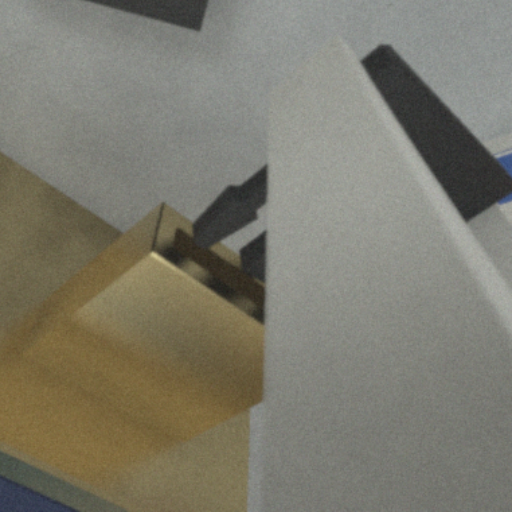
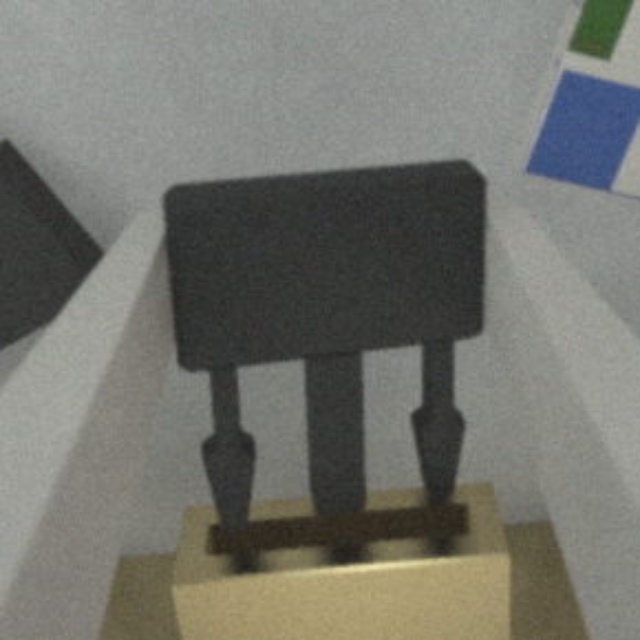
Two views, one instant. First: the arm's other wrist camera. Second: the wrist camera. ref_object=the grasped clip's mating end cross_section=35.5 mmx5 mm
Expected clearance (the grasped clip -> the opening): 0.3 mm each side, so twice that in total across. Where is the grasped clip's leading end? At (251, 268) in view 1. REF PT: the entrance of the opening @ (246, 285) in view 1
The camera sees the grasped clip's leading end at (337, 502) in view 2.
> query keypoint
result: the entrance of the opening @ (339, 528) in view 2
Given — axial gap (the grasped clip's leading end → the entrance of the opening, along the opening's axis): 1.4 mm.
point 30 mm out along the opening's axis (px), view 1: (369, 204)
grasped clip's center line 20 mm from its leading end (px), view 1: (330, 211)
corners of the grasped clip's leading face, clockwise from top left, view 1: (191, 222), (300, 290), (305, 310), (193, 242)
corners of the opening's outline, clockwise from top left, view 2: (208, 524), (469, 502), (475, 534), (203, 557)
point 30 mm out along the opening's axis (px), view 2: (321, 347)
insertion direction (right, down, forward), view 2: [0.07, 0.91, 0.41]
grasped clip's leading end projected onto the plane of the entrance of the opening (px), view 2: (338, 510)
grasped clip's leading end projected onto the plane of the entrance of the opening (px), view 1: (246, 272)
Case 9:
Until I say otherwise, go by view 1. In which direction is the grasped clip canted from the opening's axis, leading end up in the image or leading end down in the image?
down
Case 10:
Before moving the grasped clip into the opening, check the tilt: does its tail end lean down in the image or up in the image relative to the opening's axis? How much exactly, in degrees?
2 deg up
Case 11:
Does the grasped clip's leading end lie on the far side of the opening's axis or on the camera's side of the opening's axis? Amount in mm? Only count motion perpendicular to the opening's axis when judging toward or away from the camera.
3 mm to the far side
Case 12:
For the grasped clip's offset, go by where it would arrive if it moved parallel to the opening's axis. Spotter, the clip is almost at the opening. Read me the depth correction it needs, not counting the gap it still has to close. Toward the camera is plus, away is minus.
+3 mm
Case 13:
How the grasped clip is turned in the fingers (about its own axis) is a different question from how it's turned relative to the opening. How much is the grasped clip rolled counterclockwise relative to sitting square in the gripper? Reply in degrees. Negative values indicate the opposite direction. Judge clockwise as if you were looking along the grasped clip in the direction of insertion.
8
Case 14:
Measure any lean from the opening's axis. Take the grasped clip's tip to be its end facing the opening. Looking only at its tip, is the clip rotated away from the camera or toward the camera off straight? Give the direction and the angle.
Toward the camera, 7°
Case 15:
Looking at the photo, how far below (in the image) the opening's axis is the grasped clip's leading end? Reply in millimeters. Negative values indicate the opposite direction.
-2
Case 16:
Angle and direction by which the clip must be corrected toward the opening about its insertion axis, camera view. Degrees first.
8° clockwise
